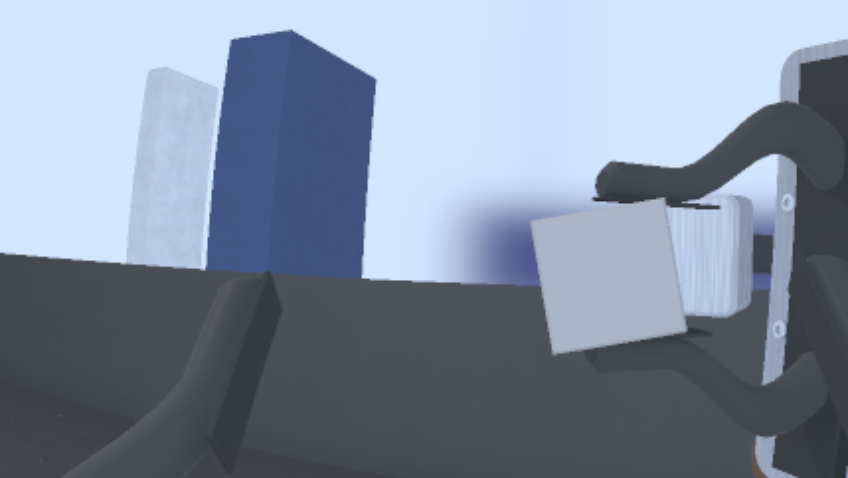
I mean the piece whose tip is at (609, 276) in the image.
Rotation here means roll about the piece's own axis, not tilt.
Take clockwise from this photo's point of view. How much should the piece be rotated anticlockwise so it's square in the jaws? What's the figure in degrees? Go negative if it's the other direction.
-13
